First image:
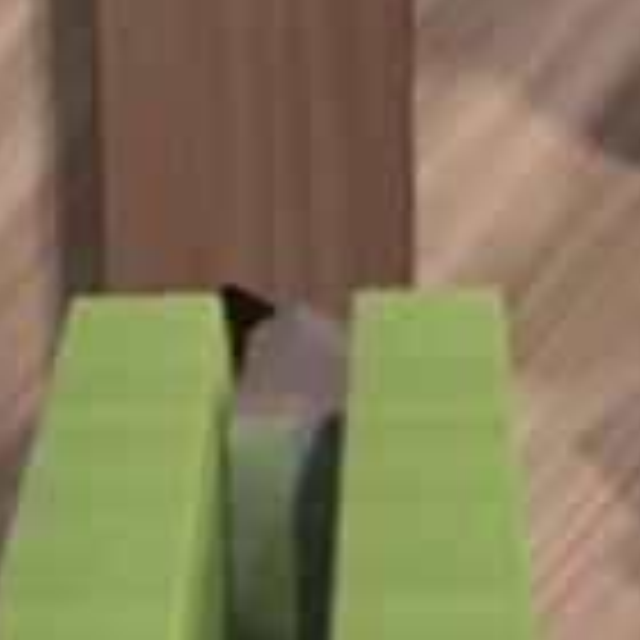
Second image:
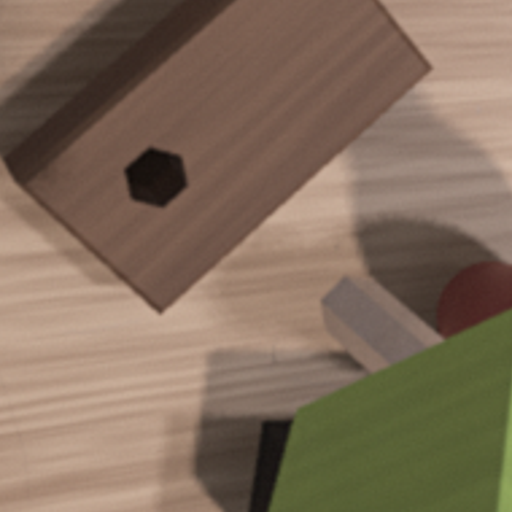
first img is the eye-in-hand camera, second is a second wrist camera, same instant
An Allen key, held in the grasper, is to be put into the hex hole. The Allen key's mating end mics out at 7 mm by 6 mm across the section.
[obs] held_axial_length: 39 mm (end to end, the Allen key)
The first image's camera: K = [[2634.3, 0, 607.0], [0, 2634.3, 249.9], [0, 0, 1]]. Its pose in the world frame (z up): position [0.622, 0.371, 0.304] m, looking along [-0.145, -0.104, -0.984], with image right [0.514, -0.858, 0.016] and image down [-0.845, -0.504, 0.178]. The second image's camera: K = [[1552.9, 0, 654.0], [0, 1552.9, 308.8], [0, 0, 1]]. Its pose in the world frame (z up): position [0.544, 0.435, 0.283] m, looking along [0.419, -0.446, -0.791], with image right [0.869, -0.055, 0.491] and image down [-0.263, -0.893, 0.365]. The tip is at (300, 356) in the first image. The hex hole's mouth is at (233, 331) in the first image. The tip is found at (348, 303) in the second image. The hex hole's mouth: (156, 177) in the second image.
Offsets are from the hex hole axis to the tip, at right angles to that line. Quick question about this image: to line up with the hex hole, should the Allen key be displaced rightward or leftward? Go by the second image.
It should be displaced leftward.

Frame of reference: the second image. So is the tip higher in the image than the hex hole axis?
no

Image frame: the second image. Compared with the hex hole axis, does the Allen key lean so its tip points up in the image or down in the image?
up

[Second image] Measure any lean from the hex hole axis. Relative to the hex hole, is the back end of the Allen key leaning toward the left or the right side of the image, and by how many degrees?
Toward the right side, 5 degrees

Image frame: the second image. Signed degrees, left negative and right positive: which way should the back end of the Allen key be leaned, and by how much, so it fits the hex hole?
-5°
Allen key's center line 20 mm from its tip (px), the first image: (296, 416)
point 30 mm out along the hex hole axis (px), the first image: (176, 427)
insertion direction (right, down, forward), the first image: [-0.02, -0.18, 0.98]
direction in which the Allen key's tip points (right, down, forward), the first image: [-0.10, -0.13, 0.99]
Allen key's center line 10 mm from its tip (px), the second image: (392, 343)
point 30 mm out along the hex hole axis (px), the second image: (227, 266)
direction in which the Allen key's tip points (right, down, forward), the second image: [-0.57, -0.38, 0.73]
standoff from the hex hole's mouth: 36.6 mm
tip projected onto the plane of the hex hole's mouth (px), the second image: (246, 193)
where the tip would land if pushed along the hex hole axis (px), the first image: (348, 251)

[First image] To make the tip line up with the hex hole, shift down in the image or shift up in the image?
down

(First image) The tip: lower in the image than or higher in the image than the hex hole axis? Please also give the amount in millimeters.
higher, 6.2 mm
